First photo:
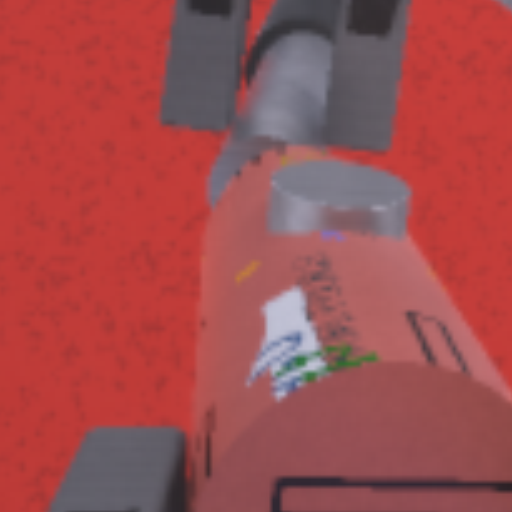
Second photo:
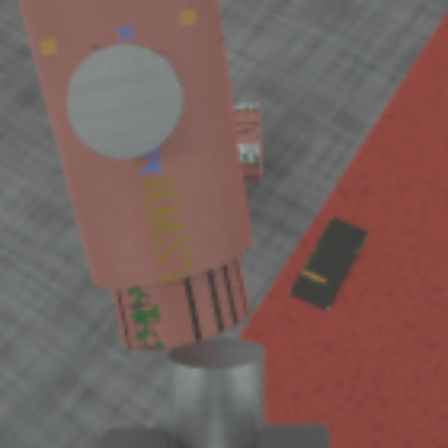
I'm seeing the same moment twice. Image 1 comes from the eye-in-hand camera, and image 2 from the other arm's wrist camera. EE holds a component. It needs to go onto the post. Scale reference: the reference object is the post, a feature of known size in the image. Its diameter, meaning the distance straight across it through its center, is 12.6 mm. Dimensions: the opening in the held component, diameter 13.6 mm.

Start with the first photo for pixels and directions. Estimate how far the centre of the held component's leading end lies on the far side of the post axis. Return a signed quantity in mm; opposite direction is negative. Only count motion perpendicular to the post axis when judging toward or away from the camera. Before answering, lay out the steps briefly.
The first photo: leading end at x=291, y=218, post at x=261, y=189
The second photo: leading end at x=186, y=325, post at x=217, y=352
Let g be the gap along the axis, d the offset away from the first photo's camera, and s the offset to the right in the first photo
s ≈ 4.4 mm
In the first photo it looks 1.9 mm out along the axis: 0.34 g + 0.94 d - 0.03 s = 1.9
In the second photo it looks 3.4 mm out along the axis: 0.96 g + 0.28 d + 0.07 s = 3.4
Solving: g = 2.9 mm, d = 1.1 mm
Answer: 1.1
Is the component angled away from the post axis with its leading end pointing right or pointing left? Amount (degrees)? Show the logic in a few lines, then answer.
Leading end at x=291, y=218
50 mm back along its center line: x=345, y=419
If it were straight, that would be at x=231, y=422
The difference has a component of 107.7 px right
At about 11.45 px/mm, that's 107.7 / 11.45 = 9.4 mm
Its back end leans asin(9.4 / 50) = 11° that way, so its leading end points left
Answer: left, 11°
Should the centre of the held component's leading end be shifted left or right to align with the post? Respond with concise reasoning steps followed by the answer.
Leading end at x=291, y=218, post at x=261, y=189
Gap along the axis ≈ 3.0 mm
Pushed straight on, it lands at x=294, y=209
Its miss has a component of 37.4 px right
Scale that way ≈ 8.58 px/mm
Offset = 37.4 / 8.58 = 4.4 mm
Answer: left
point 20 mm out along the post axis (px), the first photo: x=238, y=253
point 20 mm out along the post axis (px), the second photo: x=216, y=195
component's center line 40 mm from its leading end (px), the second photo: x=126, y=25
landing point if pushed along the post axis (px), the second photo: x=186, y=349
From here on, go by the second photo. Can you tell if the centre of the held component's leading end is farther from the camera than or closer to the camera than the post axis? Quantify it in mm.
farther, 2.1 mm
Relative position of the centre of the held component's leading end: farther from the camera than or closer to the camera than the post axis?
farther
